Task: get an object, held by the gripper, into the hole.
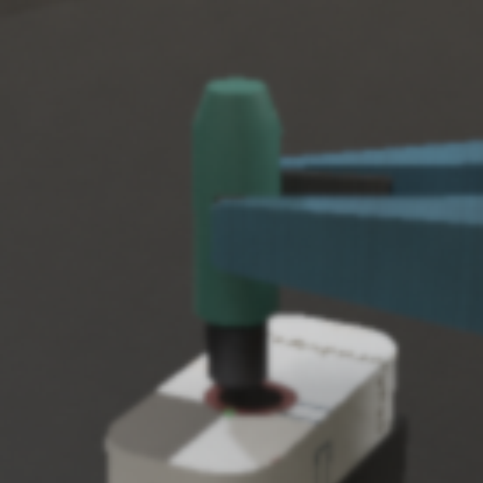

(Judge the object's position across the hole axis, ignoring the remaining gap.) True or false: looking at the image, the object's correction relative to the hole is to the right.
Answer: True

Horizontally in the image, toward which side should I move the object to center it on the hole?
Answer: The right.

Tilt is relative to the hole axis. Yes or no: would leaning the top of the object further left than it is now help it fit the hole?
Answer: no

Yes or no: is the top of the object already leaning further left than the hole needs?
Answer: yes
